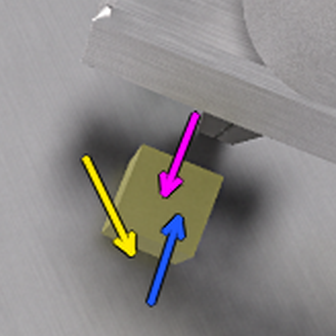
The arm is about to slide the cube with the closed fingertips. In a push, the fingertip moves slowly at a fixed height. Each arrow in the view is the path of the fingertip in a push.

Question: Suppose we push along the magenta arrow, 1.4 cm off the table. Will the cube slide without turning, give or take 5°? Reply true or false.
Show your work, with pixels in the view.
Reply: The push goes from [195, 115] to [164, 193].
In the view, it goes mostly down.
The center of mass is at [159, 206].
The push's line passes through the center of mass.
Pushing down, through the center of mass, slides it with almost no turn.
Answer: true
